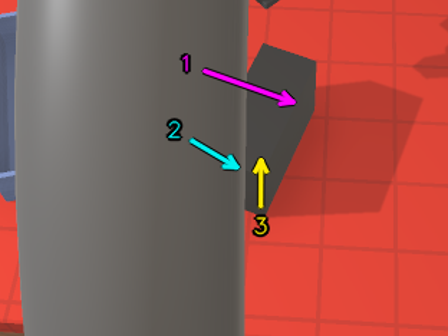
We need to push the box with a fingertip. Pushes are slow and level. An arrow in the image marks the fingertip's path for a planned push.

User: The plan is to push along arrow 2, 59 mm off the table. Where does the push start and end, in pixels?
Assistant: From (191, 140) to (236, 167)

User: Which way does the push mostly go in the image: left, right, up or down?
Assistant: right

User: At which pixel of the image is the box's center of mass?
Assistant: (263, 130)

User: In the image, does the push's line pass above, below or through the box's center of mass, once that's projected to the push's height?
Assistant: Below it

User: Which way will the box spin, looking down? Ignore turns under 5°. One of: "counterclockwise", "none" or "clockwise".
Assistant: counterclockwise
